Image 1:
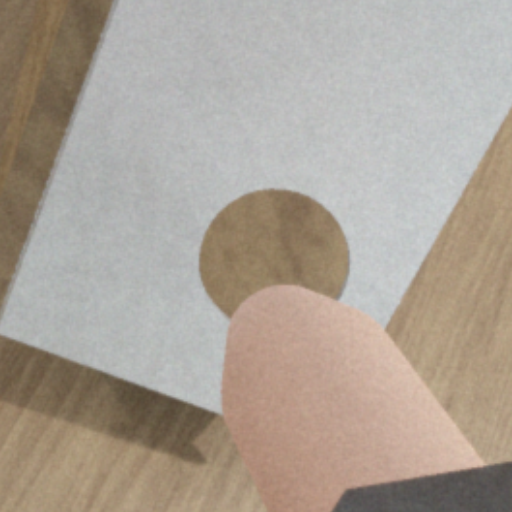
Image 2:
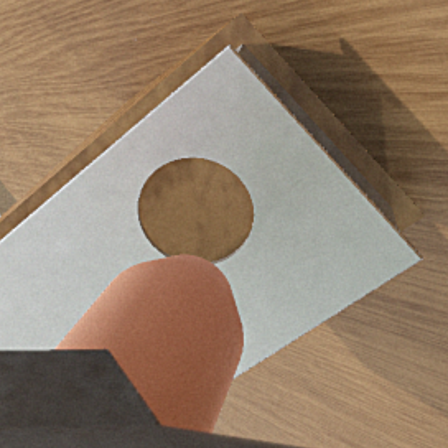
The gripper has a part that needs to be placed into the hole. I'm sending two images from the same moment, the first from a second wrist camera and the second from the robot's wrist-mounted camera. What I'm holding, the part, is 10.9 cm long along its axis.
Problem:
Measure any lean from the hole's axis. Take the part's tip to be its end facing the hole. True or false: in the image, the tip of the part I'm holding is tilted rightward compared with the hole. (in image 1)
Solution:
False
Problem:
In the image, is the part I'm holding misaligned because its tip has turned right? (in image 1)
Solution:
No
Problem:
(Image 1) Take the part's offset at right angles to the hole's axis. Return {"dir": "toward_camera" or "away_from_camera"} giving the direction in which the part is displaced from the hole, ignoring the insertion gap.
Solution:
{"dir": "toward_camera"}
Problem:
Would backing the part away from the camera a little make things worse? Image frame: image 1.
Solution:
No
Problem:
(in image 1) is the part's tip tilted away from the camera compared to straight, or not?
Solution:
no
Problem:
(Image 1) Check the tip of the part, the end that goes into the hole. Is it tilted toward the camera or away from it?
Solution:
Toward the camera
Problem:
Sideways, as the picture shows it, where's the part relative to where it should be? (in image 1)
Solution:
Too far left
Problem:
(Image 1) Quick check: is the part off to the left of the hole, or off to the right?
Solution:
It's off to the left.
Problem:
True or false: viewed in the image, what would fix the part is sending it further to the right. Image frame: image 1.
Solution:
True
